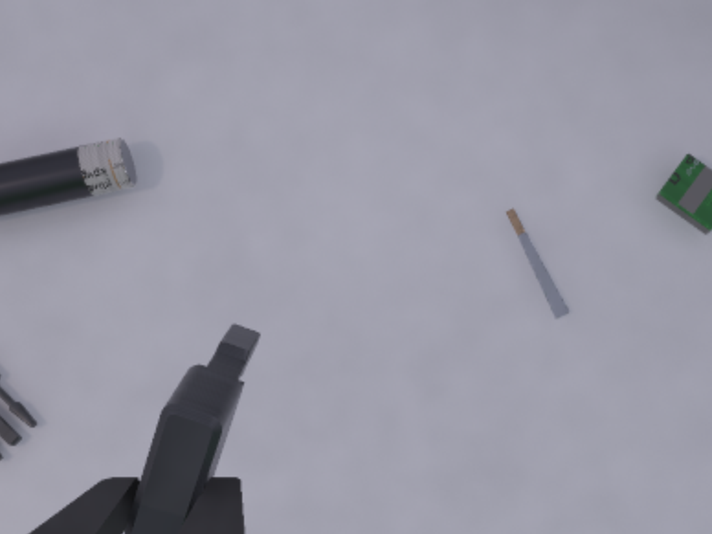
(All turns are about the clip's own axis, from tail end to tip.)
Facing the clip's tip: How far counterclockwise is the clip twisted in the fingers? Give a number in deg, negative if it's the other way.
21
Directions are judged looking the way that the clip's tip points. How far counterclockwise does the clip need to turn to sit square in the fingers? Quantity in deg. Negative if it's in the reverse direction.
21
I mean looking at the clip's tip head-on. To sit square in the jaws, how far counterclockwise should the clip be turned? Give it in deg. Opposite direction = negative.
-21
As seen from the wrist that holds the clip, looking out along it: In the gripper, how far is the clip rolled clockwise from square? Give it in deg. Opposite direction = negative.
21
